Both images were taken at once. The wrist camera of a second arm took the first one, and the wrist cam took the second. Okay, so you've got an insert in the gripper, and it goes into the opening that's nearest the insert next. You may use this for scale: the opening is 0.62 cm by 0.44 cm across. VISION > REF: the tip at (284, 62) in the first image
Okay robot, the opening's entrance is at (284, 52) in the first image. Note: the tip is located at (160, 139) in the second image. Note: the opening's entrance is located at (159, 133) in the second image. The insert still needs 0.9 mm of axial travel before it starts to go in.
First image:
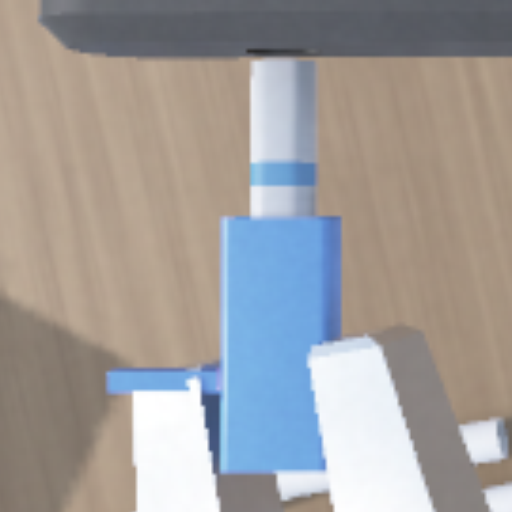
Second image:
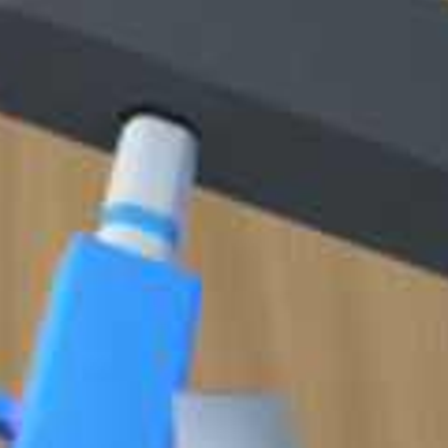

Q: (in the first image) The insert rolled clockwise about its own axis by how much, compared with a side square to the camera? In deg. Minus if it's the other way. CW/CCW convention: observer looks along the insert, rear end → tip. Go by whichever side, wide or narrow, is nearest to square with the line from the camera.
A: -16
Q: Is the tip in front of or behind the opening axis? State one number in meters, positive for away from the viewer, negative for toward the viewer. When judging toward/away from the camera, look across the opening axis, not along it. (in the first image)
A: -0.0004
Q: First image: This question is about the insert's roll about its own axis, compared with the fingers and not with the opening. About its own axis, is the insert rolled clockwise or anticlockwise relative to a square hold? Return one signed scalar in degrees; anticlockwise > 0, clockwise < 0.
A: -18
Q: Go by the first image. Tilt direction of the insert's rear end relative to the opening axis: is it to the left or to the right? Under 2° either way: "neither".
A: neither
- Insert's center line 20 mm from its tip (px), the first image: (282, 299)
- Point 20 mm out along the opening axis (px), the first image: (282, 288)
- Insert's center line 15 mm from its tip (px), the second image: (124, 298)
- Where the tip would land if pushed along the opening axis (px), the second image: (162, 130)
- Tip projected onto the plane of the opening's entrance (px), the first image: (284, 51)
